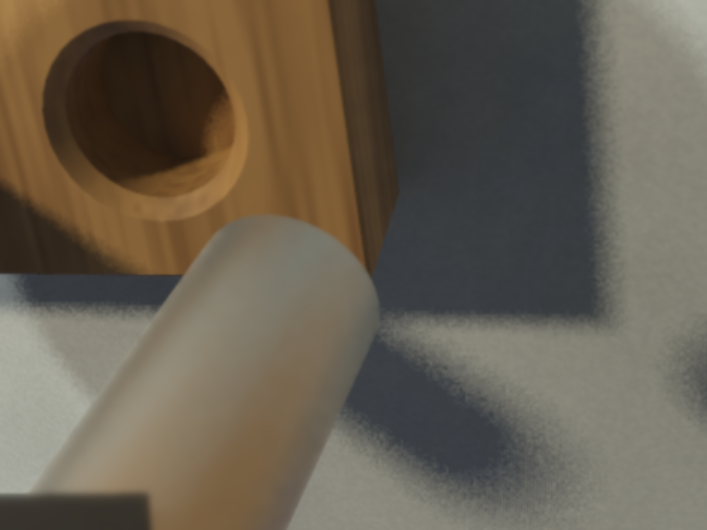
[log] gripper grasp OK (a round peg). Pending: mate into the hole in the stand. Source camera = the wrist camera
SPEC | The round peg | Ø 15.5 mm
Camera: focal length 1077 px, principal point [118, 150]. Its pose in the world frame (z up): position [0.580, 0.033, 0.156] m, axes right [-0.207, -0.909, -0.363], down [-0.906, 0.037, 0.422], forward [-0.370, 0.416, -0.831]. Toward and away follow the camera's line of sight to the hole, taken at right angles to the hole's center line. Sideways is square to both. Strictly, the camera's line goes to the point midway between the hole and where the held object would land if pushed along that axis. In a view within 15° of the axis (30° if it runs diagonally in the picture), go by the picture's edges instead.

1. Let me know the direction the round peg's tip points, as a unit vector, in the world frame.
[0.07, -0.12, -0.99]
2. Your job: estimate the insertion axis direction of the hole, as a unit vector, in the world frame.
[0.00, 0.00, -1.00]
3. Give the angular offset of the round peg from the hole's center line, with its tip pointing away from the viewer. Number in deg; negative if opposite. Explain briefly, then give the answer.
Tip at [286, 294]
20 mm back along its center line: [188, 463]
If it were straight, that would be at [217, 452]
The difference has a component of 27.4 px away from the viewer
At about 10.68 px/mm, that's 27.4 / 10.68 = 2.6 mm
Its rear end leans asin(2.6 / 20) = 7° that way, so its tip points toward the viewer
Answer: -7
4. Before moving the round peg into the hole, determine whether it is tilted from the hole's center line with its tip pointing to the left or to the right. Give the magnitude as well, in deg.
right, 3 deg
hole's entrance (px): [141, 124]
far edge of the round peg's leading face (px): [247, 346]
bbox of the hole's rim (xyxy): [59, 38, 230, 204]
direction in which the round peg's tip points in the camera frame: [0.46, -0.48, 0.75]
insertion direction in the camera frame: [0.36, -0.42, 0.83]
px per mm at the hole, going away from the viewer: 8.6
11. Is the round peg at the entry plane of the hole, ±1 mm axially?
no
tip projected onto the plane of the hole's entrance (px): [326, 203]
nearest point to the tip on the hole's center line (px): [77, 200]
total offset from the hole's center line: 19.5 mm
